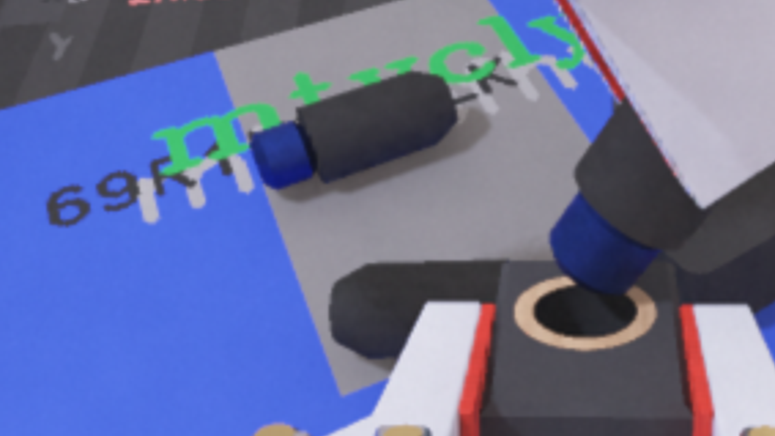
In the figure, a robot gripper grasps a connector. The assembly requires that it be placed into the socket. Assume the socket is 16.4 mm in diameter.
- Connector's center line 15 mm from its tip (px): (634, 199)
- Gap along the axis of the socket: 0.004 m
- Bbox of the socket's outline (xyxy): [532, 284, 637, 338]
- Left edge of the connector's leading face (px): (553, 253)
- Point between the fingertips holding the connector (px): (718, 101)
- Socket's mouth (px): (585, 310)
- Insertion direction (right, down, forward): [-0.02, 0.92, 0.38]
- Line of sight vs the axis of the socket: 59 deg
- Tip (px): (583, 269)
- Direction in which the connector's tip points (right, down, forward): [-0.54, 0.76, 0.35]

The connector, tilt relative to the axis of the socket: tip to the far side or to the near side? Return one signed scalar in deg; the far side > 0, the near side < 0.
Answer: 3

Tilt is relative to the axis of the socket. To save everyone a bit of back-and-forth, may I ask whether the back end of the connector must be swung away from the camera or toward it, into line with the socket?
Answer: Away
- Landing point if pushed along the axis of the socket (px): (583, 289)

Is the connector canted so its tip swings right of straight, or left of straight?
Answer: Left

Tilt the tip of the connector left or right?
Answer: Right

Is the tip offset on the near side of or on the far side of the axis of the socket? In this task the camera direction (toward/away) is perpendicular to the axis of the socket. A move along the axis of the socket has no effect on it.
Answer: Far side

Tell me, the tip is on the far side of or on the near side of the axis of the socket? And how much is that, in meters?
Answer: 0.006 m to the far side
